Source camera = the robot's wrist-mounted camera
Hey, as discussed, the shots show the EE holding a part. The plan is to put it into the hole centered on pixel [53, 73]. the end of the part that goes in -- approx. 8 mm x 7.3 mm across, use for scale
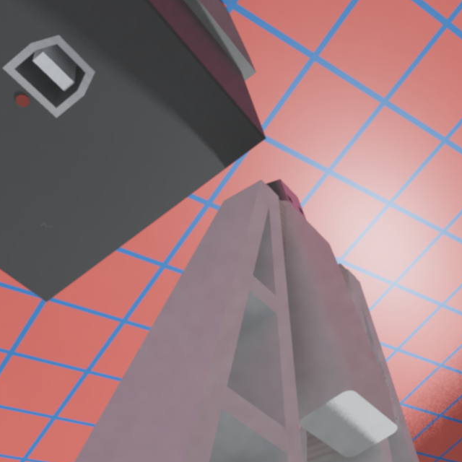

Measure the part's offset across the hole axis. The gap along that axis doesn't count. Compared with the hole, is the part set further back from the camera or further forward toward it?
Further back
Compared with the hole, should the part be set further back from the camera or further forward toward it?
Further forward
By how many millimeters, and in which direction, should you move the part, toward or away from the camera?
27.2 mm toward the camera
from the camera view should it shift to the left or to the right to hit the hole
to the left
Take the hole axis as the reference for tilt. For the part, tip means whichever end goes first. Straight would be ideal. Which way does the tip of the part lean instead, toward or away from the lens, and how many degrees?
Toward the lens, 2°
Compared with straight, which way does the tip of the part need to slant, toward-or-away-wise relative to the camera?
Away from the camera
